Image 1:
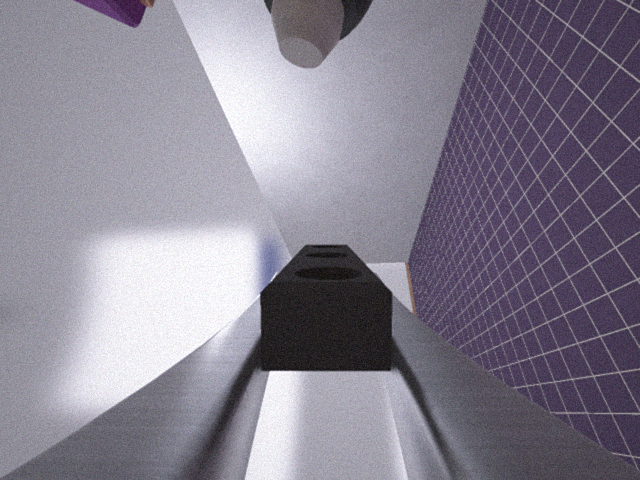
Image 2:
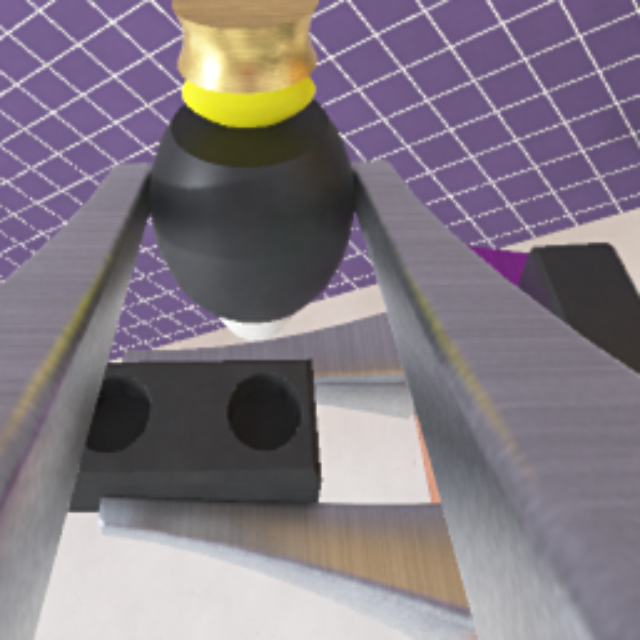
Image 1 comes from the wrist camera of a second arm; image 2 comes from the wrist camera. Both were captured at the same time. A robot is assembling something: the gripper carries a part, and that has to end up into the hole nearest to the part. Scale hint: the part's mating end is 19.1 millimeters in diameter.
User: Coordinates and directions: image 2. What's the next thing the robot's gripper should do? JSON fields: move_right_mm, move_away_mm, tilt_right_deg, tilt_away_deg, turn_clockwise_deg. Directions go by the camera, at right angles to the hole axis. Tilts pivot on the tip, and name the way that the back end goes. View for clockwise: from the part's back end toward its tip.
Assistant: {"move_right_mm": 1.9, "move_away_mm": 7.9, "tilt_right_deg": 2, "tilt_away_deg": -12, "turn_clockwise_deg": 0}
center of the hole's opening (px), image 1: [329, 272]
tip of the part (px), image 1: [301, 54]
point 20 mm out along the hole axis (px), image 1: [329, 201]
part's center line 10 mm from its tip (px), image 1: [308, 16]
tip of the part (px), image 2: [256, 314]
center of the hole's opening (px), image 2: [264, 409]
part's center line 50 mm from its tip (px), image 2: [248, 88]
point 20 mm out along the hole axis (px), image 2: [265, 373]
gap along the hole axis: 59.9 mm
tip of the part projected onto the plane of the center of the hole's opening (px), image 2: [257, 442]
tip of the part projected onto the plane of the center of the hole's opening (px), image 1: [302, 270]

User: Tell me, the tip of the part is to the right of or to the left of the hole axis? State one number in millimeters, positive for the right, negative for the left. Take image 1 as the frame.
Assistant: -7.7
